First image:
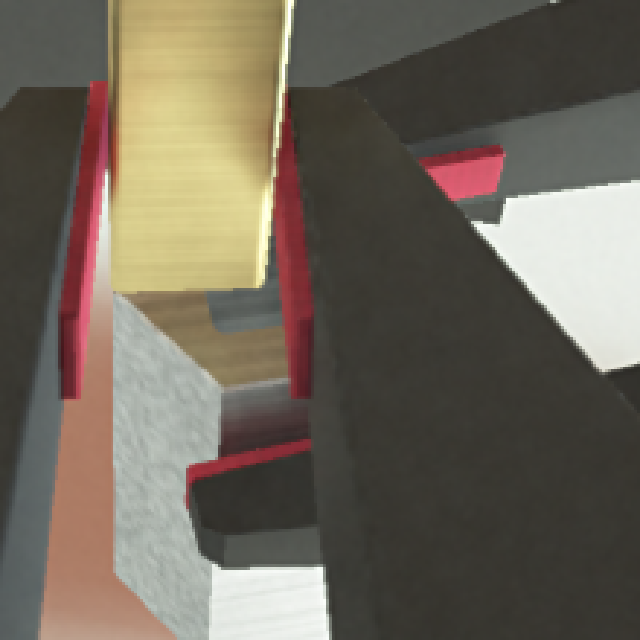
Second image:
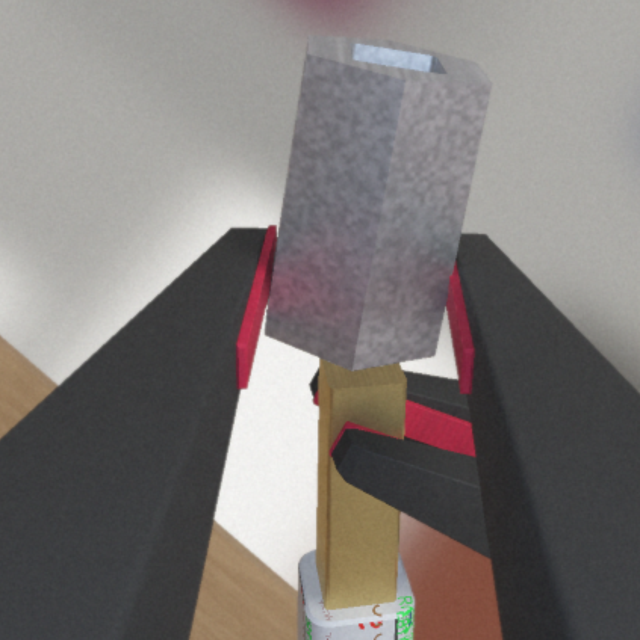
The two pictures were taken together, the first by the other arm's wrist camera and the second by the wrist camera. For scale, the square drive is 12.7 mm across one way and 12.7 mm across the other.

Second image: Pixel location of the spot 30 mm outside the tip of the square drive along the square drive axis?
[367, 195]

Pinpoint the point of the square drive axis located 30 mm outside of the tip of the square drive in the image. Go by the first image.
[174, 415]

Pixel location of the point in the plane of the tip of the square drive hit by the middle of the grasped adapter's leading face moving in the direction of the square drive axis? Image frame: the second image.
[346, 395]

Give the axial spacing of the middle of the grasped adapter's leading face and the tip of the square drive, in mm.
12

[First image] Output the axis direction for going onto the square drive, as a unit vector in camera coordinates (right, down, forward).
[0.07, -0.72, -0.69]

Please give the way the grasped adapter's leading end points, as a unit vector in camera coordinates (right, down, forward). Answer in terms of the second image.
[-0.17, 0.95, 0.27]

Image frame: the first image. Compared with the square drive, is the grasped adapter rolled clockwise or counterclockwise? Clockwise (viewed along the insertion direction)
Clockwise

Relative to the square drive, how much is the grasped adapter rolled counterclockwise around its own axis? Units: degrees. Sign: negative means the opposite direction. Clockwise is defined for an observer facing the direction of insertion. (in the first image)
-7.9

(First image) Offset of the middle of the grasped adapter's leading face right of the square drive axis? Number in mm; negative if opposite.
8

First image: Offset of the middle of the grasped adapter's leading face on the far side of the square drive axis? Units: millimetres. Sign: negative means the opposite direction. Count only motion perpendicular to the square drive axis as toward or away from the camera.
5

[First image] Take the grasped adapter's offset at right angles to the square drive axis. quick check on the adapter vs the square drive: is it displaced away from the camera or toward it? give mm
away from the camera, 5 mm

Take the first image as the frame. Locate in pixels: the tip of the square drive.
[184, 226]

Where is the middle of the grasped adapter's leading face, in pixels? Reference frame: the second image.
[348, 324]

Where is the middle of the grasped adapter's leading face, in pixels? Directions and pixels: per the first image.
[272, 270]

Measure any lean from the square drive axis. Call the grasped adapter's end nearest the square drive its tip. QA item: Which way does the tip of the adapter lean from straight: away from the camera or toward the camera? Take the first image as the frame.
The tip leans 7.9° away from the camera.

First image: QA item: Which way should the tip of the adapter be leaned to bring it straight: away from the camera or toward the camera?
The tip should be leaned 7.9° toward the camera.

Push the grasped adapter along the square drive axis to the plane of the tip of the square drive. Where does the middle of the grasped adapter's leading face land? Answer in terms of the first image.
[281, 186]

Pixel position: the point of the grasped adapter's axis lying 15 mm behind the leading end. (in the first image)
[264, 379]

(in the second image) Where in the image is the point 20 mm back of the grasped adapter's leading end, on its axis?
[370, 201]

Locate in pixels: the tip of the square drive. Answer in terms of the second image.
[362, 365]

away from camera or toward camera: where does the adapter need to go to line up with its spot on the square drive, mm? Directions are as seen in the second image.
away from camera, 9 mm

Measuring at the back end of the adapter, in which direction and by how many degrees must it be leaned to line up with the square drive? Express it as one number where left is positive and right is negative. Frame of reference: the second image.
+7.9°

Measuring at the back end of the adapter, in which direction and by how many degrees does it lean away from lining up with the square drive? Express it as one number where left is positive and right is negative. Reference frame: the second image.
-7.9°
